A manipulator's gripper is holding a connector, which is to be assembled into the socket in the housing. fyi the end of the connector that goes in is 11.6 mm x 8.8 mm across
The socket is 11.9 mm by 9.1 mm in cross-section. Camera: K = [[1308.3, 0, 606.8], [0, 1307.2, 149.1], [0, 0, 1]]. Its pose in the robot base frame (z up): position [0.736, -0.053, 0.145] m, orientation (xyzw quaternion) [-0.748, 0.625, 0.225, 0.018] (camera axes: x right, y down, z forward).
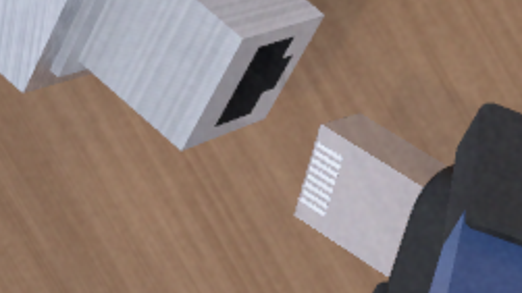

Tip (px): (325, 163)
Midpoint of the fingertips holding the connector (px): (486, 241)
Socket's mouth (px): (254, 81)
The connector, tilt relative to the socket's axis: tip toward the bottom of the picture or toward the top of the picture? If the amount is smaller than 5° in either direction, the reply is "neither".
Down
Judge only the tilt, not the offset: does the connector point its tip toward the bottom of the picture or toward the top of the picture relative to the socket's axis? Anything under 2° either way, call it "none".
Down
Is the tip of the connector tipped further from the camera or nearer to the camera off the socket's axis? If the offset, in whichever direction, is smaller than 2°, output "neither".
Further
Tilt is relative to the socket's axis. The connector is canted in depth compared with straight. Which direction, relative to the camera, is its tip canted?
Away from the camera
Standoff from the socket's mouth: 12.9 mm
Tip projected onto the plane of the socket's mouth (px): (240, 89)
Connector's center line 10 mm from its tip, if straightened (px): (393, 221)
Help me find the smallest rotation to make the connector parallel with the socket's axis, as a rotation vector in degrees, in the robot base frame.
[6, -3, -14]
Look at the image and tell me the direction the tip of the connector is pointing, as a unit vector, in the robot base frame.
[0.24, 0.96, -0.12]
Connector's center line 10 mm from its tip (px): (395, 207)
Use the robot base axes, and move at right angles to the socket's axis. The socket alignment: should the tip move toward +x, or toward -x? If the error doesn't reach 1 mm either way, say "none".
none
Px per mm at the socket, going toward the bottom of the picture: 9.0
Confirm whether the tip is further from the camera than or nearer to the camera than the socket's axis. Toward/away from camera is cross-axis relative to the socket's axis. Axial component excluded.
Nearer
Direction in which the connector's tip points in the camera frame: [-0.82, -0.47, 0.33]
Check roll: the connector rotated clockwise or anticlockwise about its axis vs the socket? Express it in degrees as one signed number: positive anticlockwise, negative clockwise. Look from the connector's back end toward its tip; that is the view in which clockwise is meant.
1
